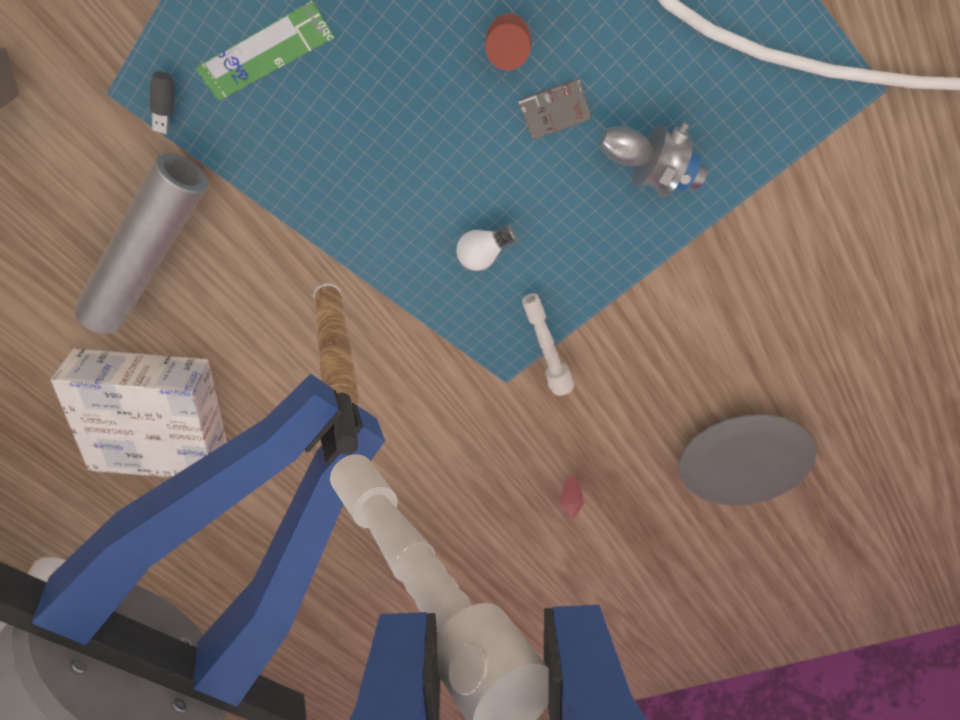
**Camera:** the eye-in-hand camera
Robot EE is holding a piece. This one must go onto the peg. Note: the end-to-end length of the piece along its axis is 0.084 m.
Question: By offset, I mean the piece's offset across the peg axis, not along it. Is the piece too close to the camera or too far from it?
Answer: Too close
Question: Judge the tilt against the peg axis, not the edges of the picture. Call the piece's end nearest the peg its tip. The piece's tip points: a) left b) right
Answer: a
